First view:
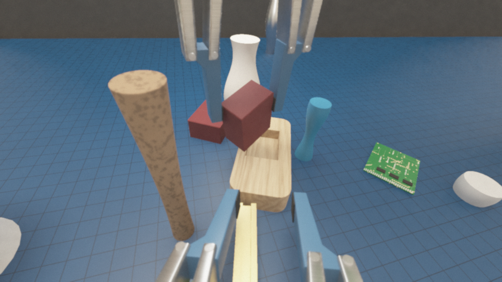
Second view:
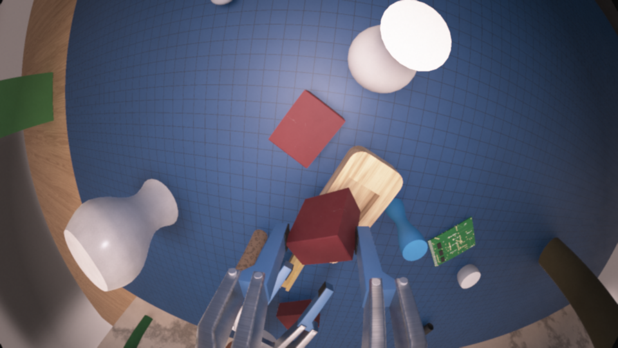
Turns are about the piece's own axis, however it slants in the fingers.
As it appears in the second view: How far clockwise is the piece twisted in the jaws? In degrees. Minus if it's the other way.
-27

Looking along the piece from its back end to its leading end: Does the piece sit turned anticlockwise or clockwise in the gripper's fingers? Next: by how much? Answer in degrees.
27° anticlockwise
